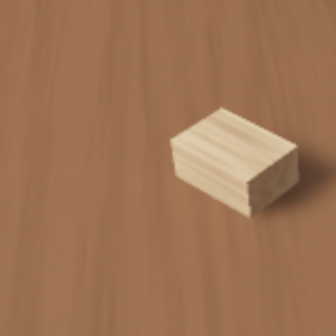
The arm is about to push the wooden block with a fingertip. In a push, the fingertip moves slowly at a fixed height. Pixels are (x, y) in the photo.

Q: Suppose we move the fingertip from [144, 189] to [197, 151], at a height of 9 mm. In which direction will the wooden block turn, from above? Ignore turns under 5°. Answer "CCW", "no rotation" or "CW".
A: CW
